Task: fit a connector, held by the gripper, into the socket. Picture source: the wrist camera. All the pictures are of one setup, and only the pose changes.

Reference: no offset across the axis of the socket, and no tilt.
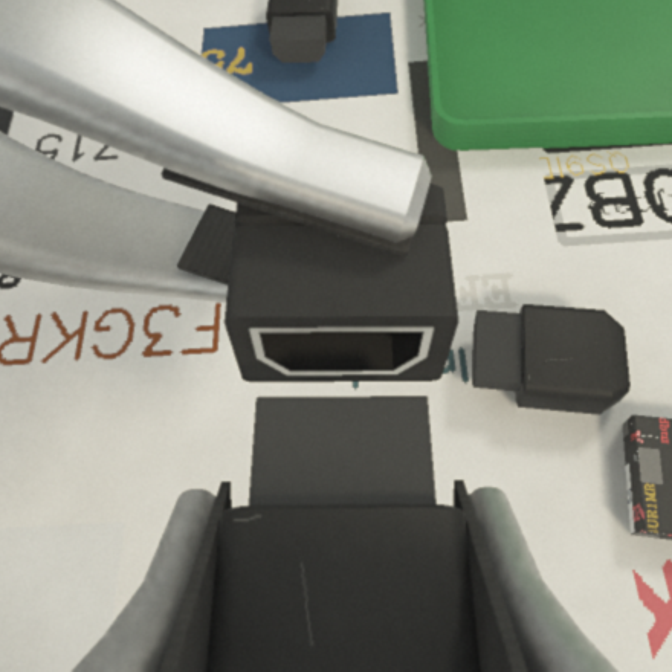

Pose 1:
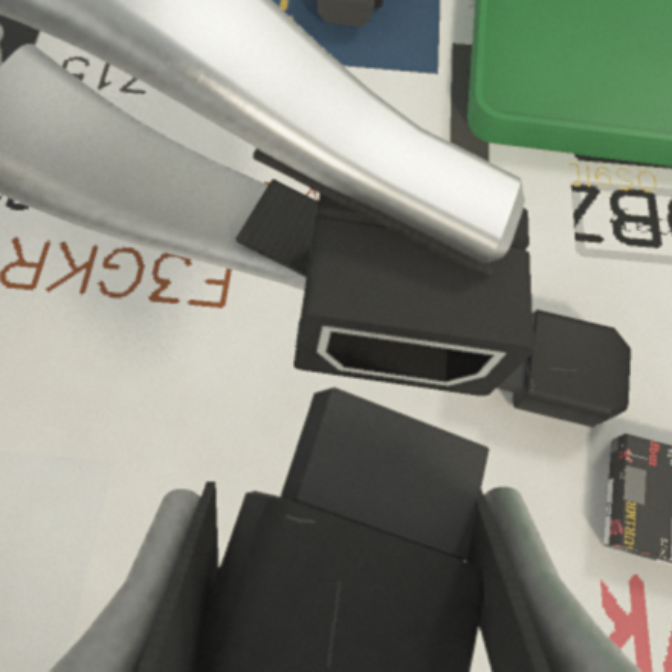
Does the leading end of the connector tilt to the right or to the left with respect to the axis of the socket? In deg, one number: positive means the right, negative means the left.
+11
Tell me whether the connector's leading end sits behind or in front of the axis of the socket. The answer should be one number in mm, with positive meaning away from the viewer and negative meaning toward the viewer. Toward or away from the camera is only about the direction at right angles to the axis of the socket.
-3.0
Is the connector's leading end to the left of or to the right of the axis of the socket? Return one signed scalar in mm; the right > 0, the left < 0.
-1.0
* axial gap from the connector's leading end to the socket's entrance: 9.7 mm

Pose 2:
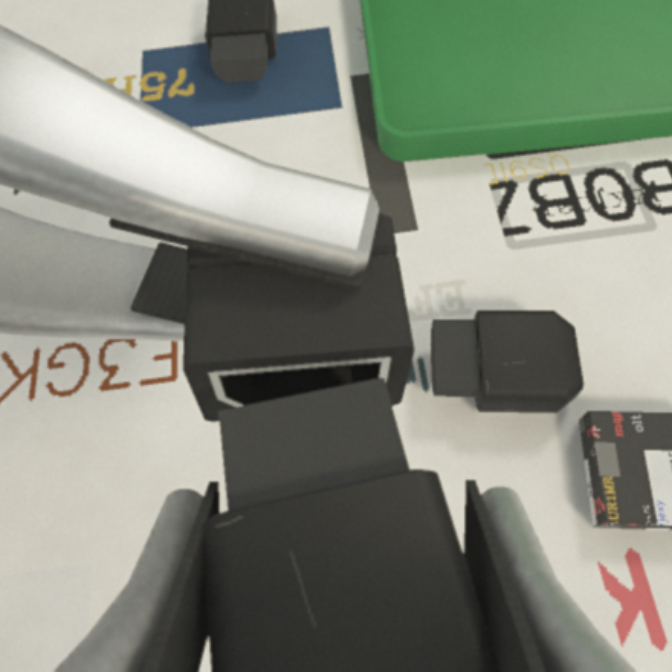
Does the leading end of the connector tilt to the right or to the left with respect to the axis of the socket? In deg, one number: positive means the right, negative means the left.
-6
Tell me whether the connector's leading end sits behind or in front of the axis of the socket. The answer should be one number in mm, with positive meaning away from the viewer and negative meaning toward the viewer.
-2.1
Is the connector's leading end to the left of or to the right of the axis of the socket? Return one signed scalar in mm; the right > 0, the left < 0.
+0.2
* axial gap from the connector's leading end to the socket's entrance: 5.2 mm

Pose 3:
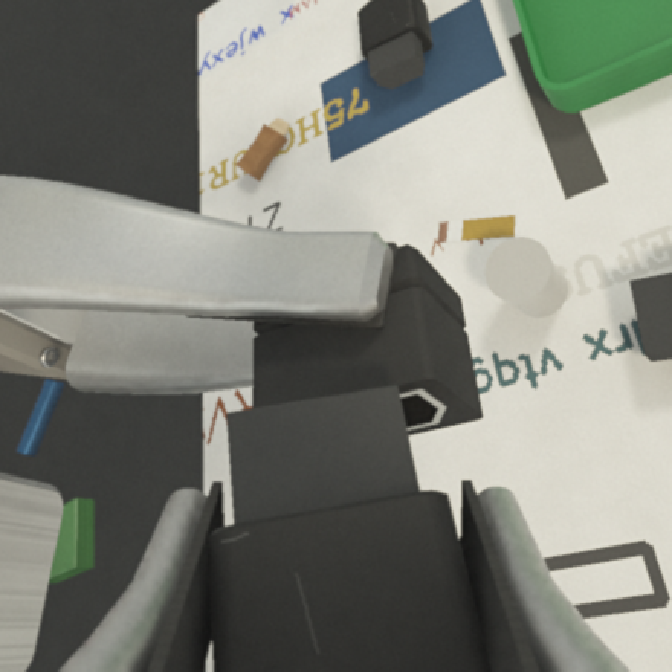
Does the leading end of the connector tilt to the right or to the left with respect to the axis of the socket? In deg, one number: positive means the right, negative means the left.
-6
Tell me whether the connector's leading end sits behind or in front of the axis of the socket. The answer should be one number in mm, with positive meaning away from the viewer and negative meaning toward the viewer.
-16.3
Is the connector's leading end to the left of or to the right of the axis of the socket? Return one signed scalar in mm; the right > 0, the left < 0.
-8.3
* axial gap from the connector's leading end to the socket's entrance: 3.8 mm

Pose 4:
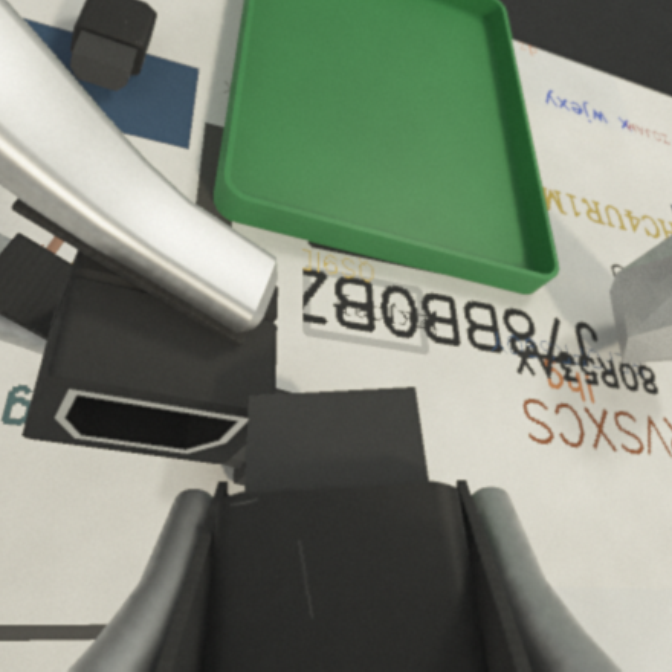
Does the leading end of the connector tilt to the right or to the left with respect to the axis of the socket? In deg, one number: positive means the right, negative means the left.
0
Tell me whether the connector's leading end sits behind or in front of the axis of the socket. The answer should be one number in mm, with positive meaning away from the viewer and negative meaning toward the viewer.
-7.6
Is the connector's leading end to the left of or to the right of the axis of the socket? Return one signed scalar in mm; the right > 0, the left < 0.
+26.6
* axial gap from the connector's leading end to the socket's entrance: 0.9 mm

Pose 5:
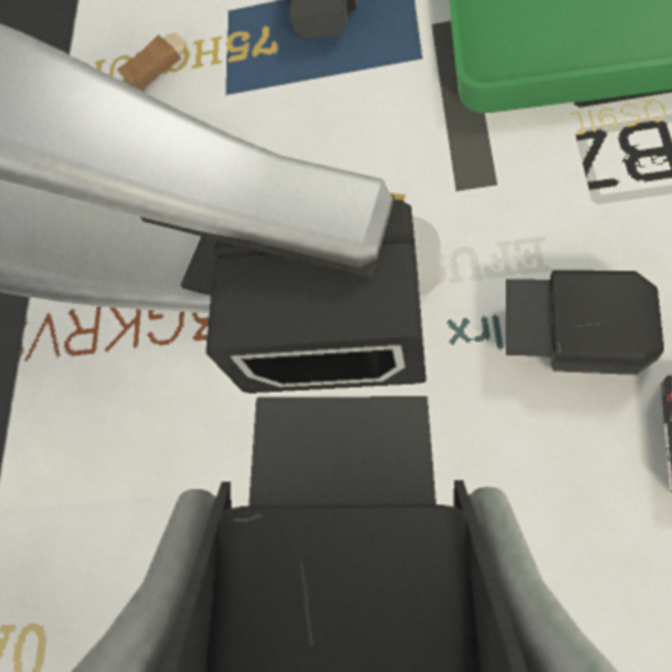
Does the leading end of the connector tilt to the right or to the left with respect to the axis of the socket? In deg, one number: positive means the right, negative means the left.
+1
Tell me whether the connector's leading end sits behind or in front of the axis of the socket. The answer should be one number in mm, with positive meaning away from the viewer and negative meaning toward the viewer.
-8.5
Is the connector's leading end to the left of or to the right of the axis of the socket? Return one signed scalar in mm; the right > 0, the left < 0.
+2.7
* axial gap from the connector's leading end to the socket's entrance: 9.3 mm

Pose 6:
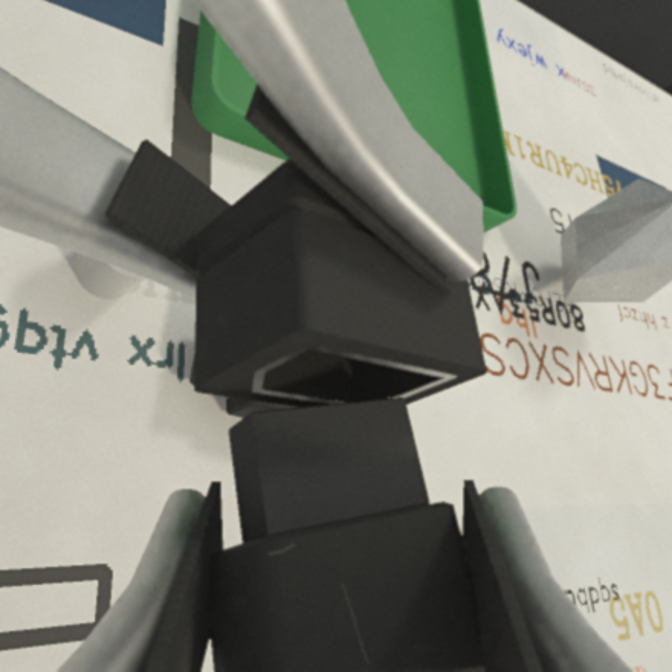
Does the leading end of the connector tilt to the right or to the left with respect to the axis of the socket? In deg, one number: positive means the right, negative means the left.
-6
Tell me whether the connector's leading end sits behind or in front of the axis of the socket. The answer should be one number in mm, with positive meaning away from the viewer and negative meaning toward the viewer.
+7.7
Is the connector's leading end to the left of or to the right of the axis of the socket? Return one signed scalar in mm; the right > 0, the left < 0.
-5.0
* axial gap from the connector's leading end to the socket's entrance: 2.1 mm

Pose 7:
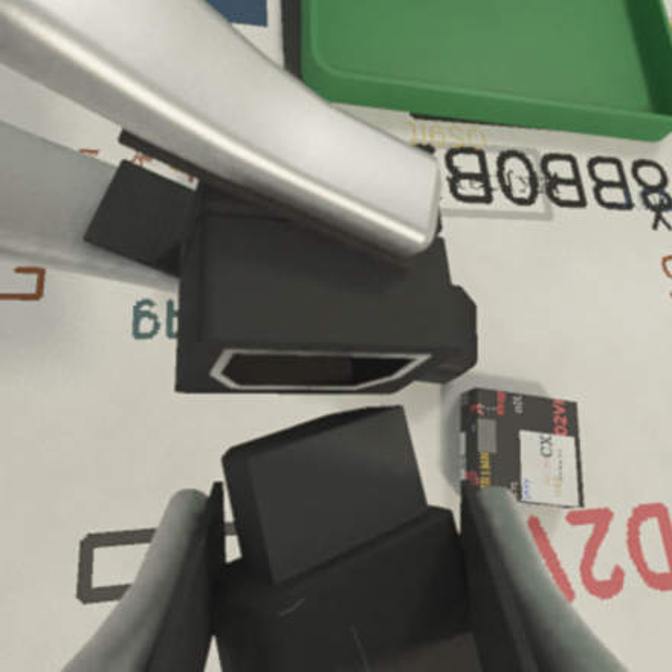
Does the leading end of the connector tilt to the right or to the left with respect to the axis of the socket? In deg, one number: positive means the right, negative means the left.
-10
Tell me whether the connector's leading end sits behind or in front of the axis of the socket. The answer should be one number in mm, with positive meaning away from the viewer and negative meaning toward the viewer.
+5.5
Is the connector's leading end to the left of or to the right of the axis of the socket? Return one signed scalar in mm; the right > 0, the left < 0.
-1.5
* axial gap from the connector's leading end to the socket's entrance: 6.0 mm
